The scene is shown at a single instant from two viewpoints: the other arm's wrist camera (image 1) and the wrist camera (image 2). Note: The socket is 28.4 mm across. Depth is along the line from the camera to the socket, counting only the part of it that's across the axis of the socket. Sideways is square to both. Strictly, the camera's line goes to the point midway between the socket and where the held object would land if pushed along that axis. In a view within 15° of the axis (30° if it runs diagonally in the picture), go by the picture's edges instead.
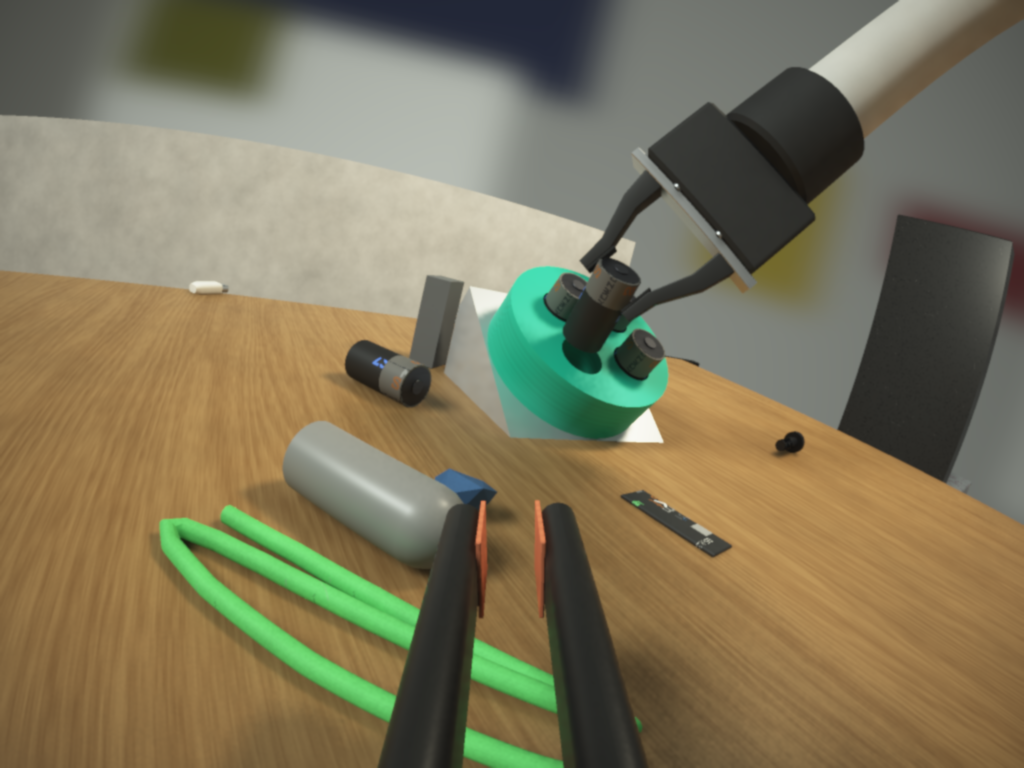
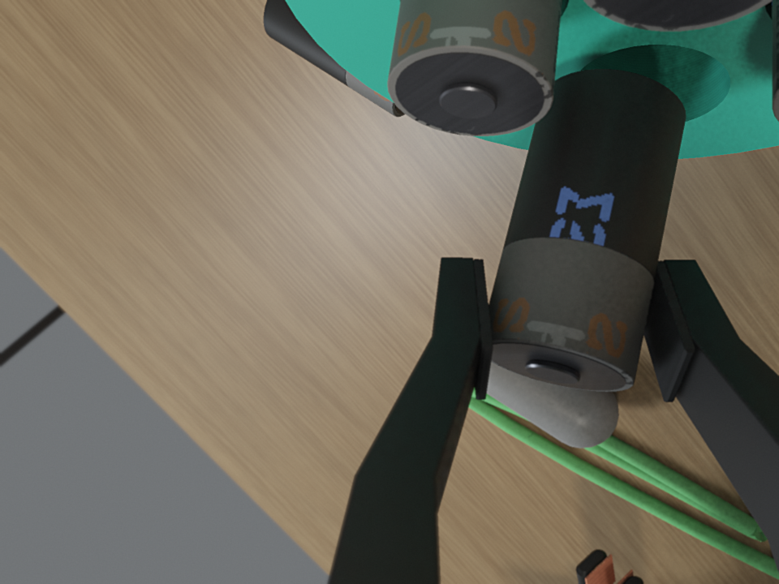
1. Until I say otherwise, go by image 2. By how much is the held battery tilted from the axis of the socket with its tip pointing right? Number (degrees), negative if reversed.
8

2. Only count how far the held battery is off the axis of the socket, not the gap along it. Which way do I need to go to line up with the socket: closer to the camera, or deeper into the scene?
Deeper into the scene.

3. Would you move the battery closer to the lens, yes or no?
No

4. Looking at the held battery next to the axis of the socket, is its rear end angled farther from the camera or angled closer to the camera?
closer

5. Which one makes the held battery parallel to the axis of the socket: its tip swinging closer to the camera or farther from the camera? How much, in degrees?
2° closer
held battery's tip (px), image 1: (581, 338)
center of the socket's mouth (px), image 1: (582, 355)
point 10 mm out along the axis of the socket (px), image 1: (591, 344)
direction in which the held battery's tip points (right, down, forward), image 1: [-0.35, 0.70, 0.62]
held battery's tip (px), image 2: (611, 110)
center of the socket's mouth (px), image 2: (648, 89)
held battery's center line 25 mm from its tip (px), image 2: (584, 232)
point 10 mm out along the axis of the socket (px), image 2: (646, 136)
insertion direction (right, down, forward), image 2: [0.14, -0.95, 0.28]
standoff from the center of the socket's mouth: 6.8 mm
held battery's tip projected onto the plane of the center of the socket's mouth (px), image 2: (614, 78)
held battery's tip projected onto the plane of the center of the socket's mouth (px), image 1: (576, 345)
